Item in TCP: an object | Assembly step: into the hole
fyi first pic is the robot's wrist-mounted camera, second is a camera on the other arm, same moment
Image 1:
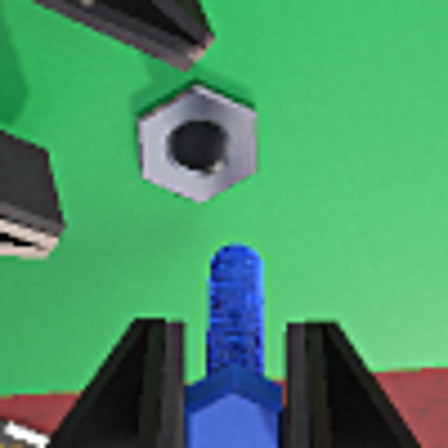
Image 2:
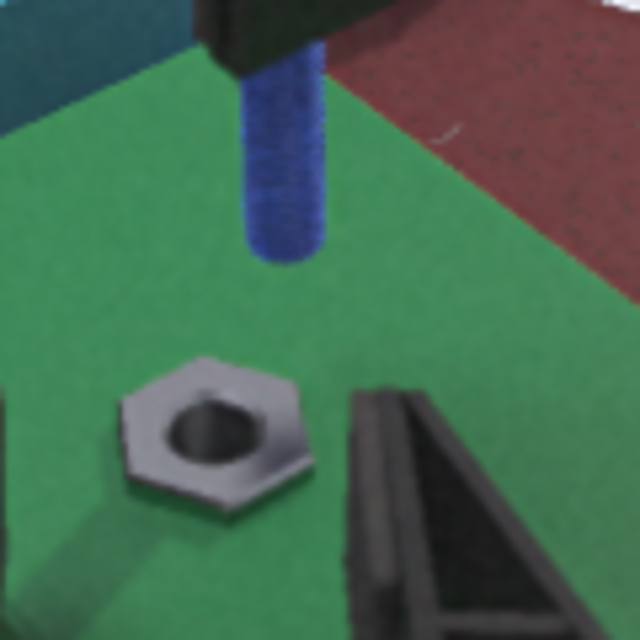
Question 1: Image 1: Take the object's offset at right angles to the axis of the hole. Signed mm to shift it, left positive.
2.6 mm

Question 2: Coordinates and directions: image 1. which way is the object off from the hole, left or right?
right

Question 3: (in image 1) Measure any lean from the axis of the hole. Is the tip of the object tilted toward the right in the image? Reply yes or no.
yes

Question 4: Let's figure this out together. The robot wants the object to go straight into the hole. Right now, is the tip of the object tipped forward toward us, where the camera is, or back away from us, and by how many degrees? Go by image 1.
Back away from us, 4.6 degrees.

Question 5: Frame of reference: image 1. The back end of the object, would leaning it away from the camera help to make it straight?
Yes

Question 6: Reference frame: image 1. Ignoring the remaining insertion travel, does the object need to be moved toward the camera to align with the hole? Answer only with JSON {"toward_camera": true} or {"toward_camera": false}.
{"toward_camera": true}

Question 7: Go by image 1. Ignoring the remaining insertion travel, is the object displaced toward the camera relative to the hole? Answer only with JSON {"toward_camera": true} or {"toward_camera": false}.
{"toward_camera": false}
